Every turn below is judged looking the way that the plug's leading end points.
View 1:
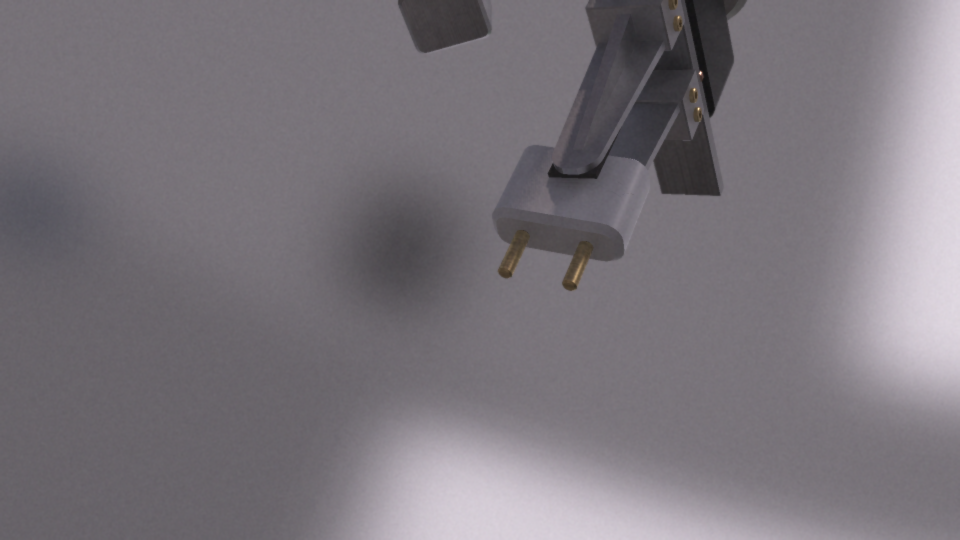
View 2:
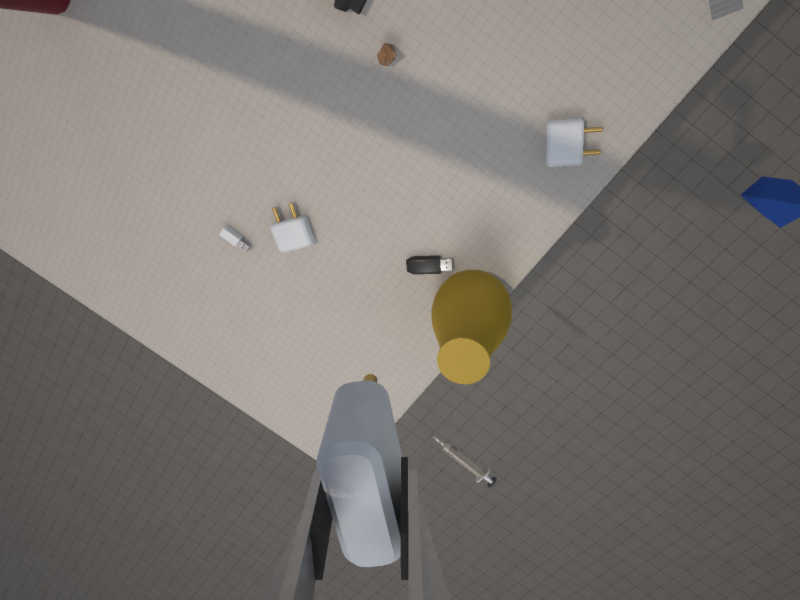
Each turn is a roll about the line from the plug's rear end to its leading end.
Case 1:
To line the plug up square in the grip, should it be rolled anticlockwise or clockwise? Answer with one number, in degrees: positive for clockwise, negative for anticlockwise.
+10
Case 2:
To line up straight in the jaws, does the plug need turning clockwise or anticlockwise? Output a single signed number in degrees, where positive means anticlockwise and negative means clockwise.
-10
